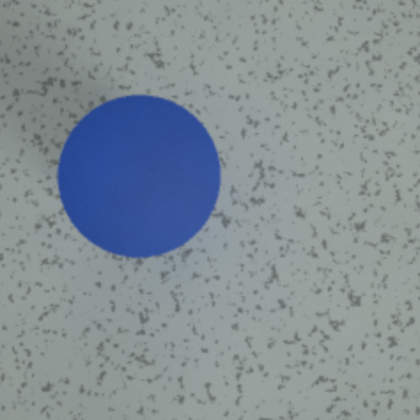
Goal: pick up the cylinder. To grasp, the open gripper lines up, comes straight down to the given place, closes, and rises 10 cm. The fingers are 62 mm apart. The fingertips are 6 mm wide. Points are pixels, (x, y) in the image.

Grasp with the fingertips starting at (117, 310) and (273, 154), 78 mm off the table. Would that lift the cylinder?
No
